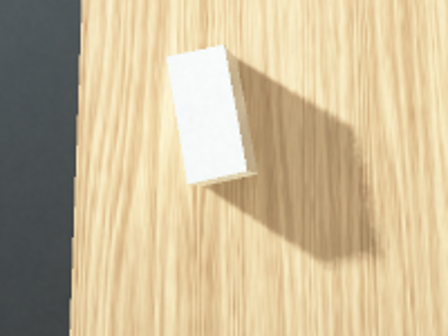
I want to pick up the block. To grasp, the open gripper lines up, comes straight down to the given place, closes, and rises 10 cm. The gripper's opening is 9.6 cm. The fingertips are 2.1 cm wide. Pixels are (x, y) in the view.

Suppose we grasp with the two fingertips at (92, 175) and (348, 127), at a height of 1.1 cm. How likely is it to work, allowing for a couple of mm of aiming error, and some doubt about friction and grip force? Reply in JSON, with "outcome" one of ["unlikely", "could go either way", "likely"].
{"outcome": "likely"}
